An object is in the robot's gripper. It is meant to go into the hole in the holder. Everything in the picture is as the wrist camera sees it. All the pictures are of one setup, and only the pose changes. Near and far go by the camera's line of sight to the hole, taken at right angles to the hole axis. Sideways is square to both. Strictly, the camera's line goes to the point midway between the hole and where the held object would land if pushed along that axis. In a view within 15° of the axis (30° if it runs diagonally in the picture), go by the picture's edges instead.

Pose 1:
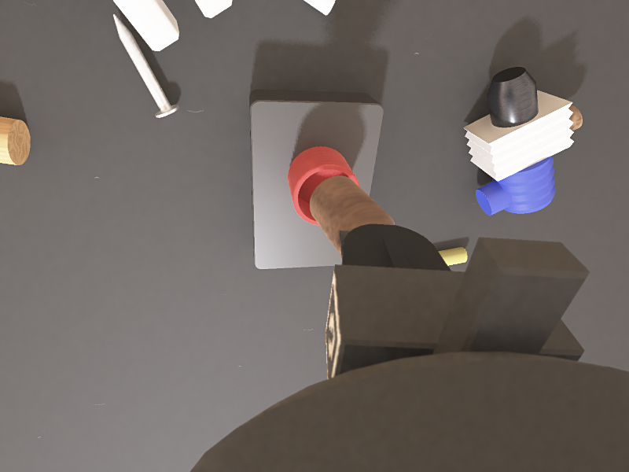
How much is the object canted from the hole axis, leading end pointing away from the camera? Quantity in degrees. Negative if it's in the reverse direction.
-4
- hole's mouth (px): (327, 197)
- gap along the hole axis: 12.7 mm

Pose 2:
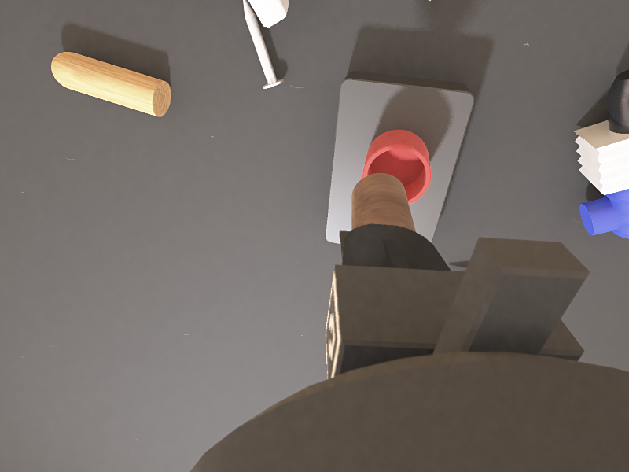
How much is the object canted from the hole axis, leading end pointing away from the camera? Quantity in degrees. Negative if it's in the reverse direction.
-2
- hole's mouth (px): (396, 177)
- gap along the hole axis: 21.2 mm

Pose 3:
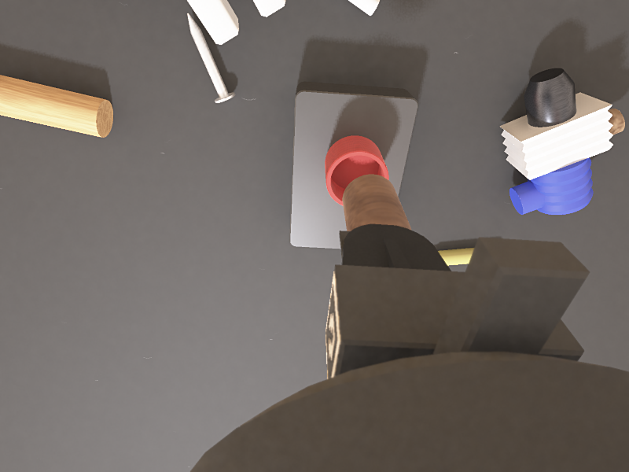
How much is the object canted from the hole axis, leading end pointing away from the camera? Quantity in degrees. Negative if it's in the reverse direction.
0
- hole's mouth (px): (357, 181)
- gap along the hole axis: 28.4 mm

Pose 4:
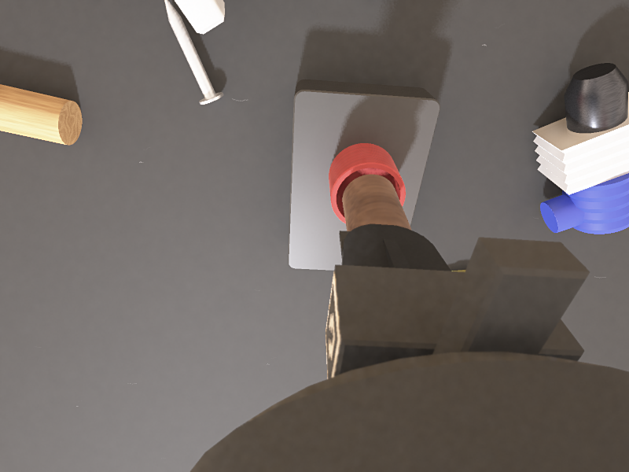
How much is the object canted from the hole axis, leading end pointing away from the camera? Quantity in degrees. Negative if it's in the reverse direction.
0
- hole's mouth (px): (368, 198)
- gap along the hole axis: 0.1 mm

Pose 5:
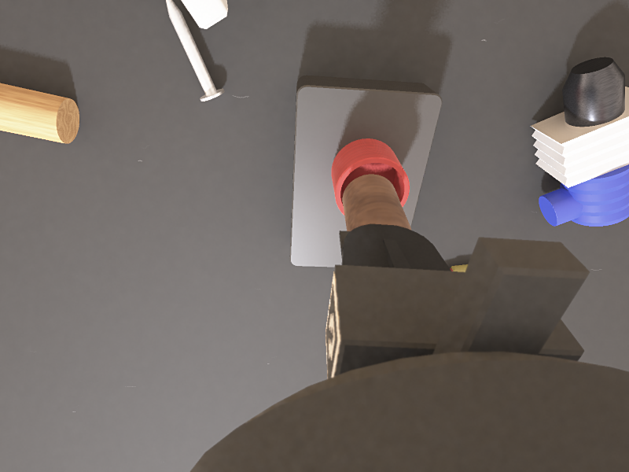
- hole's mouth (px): (372, 193)
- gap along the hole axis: 1.3 mm

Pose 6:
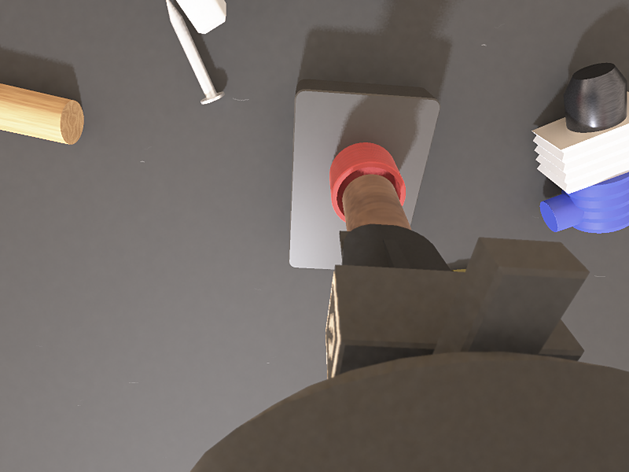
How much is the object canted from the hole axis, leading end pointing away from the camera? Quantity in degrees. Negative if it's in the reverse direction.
0
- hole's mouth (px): (368, 197)
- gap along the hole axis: 1.0 mm

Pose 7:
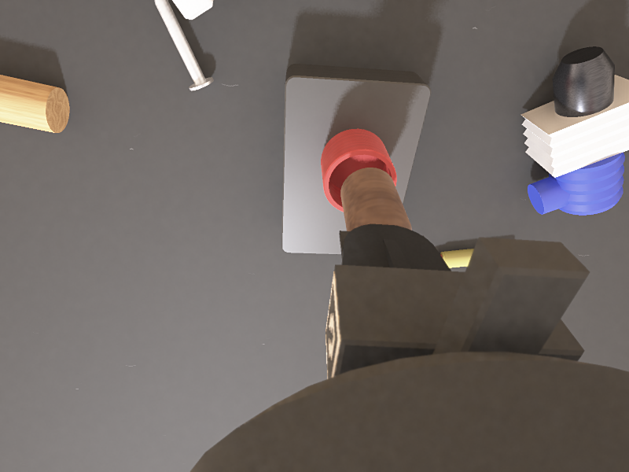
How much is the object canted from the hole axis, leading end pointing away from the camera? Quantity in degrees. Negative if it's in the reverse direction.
0
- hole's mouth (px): (360, 184)
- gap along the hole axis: 5.3 mm

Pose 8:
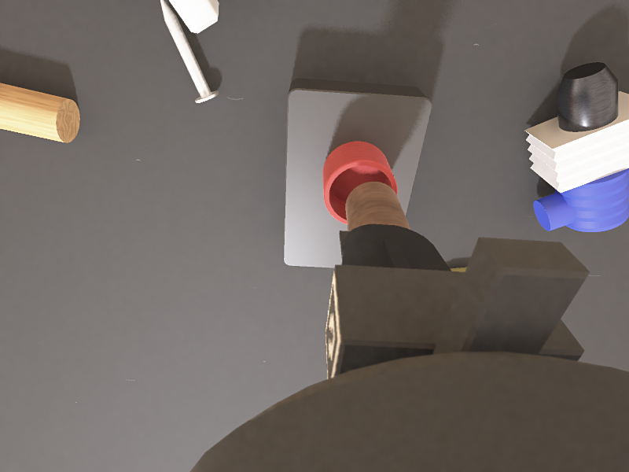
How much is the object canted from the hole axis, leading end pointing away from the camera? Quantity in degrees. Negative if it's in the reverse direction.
4
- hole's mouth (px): (360, 195)
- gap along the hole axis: 2.6 mm
